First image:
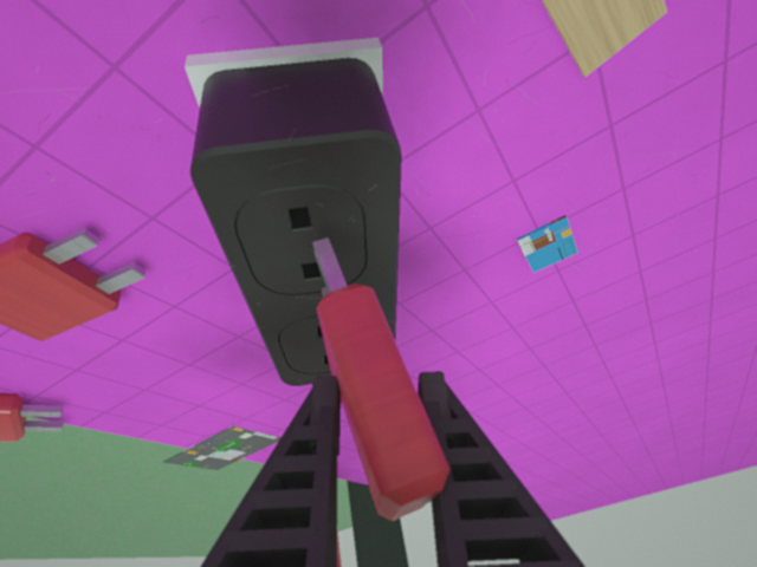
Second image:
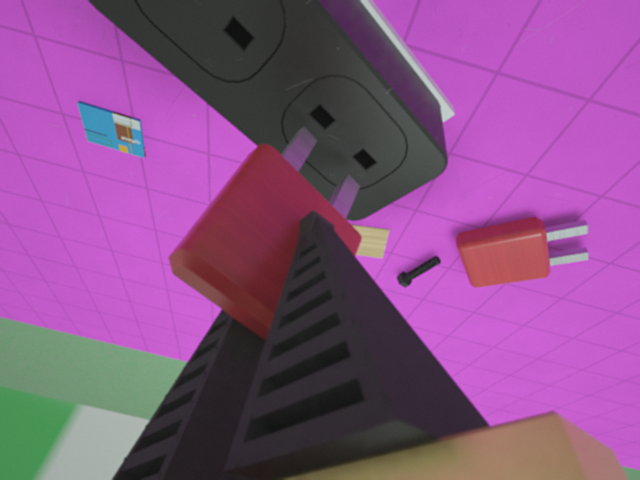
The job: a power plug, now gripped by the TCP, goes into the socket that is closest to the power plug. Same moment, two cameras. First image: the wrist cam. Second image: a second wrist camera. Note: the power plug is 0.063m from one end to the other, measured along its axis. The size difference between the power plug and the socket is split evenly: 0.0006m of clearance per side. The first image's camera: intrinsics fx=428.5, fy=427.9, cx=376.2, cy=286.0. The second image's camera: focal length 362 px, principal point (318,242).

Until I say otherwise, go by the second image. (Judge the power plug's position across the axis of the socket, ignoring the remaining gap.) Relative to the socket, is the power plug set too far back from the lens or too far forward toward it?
Too far back from the lens, 3.1 mm.
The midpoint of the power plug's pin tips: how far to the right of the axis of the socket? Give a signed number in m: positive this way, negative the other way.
-0.0035
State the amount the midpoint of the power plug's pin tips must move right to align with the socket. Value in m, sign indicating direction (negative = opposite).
0.0035
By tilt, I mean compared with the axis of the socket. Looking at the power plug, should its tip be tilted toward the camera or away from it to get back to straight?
away
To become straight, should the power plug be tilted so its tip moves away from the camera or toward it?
It should be tilted so its tip moves away from the camera.
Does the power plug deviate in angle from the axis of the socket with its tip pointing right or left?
right
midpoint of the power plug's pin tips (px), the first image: (325,270)
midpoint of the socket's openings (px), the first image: (306,247)
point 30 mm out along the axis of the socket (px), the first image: (314,335)
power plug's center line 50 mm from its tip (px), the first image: (389,445)
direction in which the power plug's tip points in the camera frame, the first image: [-0.35, -0.80, 0.49]
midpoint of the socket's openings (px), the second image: (344,139)
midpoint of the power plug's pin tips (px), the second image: (329,159)
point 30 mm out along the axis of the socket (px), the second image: (333,195)
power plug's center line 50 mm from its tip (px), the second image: (266,273)
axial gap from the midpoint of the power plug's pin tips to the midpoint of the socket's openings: 0.0087 m
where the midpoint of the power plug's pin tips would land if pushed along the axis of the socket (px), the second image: (333,145)
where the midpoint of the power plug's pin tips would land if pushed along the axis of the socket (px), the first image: (322,247)
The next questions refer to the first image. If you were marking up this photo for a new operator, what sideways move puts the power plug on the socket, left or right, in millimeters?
Left, 4.6 mm
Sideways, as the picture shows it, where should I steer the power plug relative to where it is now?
Further left
